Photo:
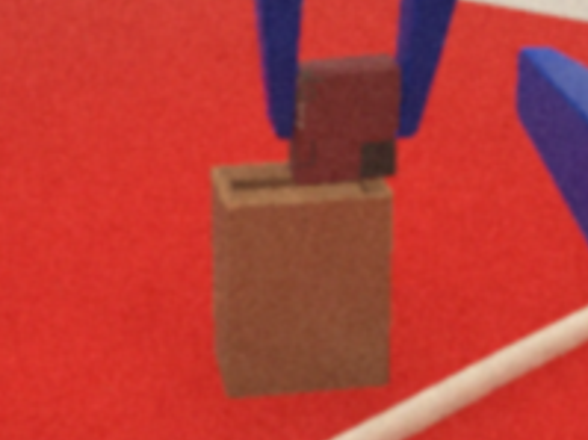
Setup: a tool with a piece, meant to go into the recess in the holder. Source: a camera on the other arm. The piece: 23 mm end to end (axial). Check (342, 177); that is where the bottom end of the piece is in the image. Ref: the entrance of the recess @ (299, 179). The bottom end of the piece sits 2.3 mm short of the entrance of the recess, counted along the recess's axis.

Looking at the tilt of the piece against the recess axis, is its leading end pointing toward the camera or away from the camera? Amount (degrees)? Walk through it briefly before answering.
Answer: Leading end at (342, 177)
20 mm back along its center line: (344, 78)
If it were straight, that would be at (342, 74)
The difference has a component of 3.5 px toward the camera
At about 1.83 px/mm, that's 3.5 / 1.83 = 1.9 mm
Its top leans asin(1.9 / 20) = 5° that way, so its leading end points away from the camera
Answer: 5° away

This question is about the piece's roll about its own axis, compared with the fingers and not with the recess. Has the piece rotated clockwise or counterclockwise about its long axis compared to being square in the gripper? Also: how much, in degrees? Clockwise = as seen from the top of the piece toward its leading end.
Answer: 3° counterclockwise

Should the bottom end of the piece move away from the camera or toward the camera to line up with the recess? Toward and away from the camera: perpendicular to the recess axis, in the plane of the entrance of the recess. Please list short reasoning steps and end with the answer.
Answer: Leading end at (342, 177), recess at (299, 179)
Gap along the axis ≈ 2.3 mm
Pushed straight in, it lands at (342, 188)
Its miss has a component of 8.4 px toward the camera
Scale that way ≈ 2.16 px/mm
Offset = 8.4 / 2.16 = 3.9 mm
Answer: Away

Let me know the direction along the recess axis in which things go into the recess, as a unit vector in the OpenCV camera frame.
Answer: [0.02, 0.96, 0.28]
